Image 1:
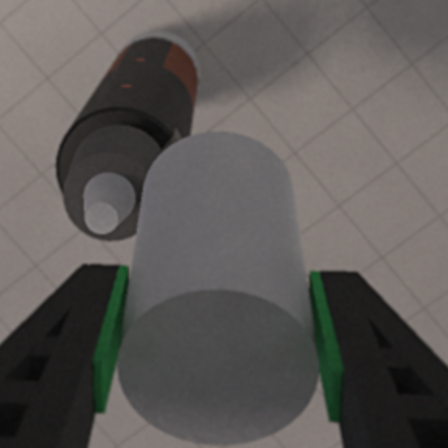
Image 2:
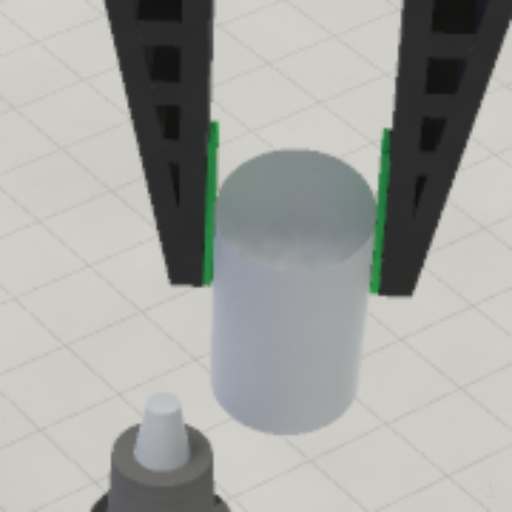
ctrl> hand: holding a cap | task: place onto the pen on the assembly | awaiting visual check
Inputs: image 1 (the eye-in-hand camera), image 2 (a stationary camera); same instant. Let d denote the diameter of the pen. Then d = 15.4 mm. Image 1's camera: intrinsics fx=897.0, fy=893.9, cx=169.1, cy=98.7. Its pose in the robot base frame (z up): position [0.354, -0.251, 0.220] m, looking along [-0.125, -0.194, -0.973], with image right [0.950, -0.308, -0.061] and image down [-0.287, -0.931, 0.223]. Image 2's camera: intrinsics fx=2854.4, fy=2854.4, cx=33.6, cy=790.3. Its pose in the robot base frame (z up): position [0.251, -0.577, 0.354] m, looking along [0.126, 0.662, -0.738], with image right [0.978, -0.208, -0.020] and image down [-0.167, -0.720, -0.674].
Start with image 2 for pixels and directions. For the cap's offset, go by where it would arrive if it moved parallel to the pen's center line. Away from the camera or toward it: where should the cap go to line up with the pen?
Toward it
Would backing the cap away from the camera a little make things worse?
Yes
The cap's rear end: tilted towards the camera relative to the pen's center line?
yes
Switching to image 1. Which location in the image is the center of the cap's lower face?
(218, 197)
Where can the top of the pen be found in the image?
(101, 218)
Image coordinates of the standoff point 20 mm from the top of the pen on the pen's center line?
(78, 278)
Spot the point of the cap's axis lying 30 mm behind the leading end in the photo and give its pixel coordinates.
(217, 349)
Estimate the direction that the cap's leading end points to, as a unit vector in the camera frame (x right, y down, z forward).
[0.05, -0.43, 0.90]
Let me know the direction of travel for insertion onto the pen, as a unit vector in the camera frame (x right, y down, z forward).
[0.06, -0.22, 0.97]
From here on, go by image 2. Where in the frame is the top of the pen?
(163, 403)
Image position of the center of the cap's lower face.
(284, 376)
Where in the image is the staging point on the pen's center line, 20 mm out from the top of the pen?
(165, 284)
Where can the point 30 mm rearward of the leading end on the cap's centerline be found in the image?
(294, 227)
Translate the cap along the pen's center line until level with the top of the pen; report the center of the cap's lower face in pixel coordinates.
(283, 389)
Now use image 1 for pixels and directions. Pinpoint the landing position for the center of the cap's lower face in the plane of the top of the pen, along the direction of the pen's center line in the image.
(218, 191)
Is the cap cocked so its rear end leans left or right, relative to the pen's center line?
right
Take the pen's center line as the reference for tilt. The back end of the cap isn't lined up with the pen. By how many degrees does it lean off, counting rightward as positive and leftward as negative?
+3°
